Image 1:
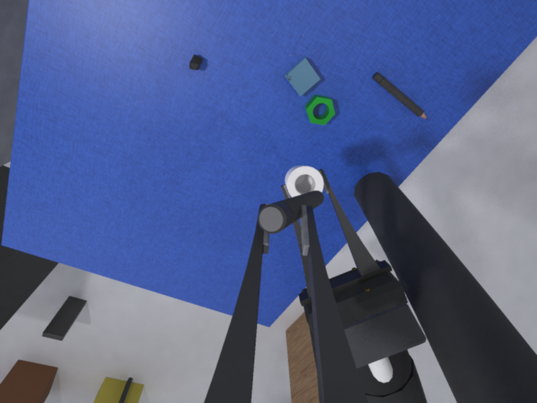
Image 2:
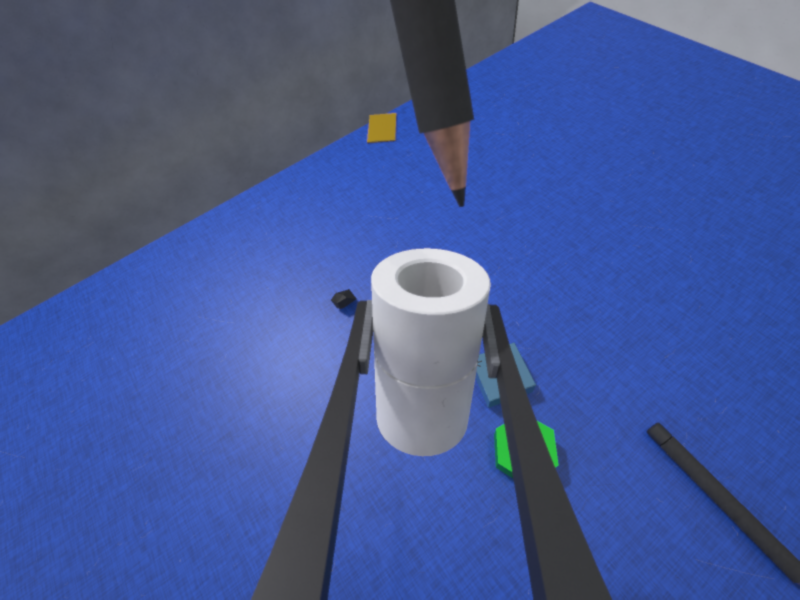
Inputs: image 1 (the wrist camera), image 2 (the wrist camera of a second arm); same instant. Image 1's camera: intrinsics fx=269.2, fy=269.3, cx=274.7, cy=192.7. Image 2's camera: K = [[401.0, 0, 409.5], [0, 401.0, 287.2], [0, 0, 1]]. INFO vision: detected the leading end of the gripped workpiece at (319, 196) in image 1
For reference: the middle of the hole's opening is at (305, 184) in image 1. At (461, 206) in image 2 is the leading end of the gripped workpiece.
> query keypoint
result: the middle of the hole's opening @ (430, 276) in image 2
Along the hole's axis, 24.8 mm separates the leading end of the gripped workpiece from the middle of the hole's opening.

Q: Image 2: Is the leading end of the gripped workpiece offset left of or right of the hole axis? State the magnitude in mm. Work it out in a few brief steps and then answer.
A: Leading end at (461, 206), hole at (430, 276)
Gap along the axis ≈ 24.8 mm
Pushed straight in, it lands at (452, 299)
Its miss has a component of 23.3 px right
Scale that way ≈ 3.84 px/mm
Offset = 23.3 / 3.84 = 6.1 mm
Final answer: Right, 6.1 mm
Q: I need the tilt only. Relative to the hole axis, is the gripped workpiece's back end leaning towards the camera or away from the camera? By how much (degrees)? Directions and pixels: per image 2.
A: Away, 8 degrees
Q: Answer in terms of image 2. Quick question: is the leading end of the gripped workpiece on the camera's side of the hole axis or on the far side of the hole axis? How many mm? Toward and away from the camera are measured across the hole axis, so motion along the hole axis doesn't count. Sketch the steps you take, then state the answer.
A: Leading end at (461, 206), hole at (430, 276)
Gap along the axis ≈ 24.8 mm
Pushed straight in, it lands at (452, 299)
Its miss has a component of 20.5 px towards the camera
Scale that way ≈ 2.15 px/mm
Offset = 20.5 / 2.15 = 9.5 mm
Final answer: Camera's side, 9.5 mm
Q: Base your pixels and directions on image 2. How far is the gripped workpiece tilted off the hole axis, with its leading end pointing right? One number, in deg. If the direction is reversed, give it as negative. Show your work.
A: Leading end at (461, 206)
30 mm back along its center line: (431, 50)
If it were straight, that would be at (478, 44)
The difference has a component of 46.0 px left
At about 5.57 px/mm, that's 46.0 / 5.57 = 8.3 mm
Its back end leans asin(8.3 / 30) = 16° that way, so its leading end points right
Final answer: 16
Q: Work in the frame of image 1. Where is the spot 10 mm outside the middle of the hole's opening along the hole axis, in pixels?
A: (306, 185)
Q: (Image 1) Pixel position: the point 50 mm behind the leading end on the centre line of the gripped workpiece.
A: (307, 202)
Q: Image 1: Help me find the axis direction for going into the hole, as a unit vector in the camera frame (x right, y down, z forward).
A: [0.01, -0.11, 0.99]
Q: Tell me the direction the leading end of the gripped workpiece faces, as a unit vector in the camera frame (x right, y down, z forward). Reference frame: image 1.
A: [0.31, -0.06, 0.95]
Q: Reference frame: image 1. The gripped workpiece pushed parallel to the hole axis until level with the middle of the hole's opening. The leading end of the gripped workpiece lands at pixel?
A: (315, 192)
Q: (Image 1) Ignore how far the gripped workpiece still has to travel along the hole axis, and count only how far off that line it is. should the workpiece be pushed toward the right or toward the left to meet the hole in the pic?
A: toward the left
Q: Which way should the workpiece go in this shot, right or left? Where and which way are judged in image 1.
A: It should go left.
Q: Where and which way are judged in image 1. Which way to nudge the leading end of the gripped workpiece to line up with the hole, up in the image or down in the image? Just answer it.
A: Up
